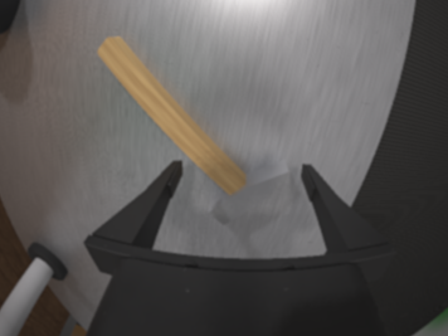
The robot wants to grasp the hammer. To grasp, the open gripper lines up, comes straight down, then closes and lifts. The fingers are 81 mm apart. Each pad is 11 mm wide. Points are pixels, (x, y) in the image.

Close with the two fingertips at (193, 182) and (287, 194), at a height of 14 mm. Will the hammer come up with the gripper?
Yes
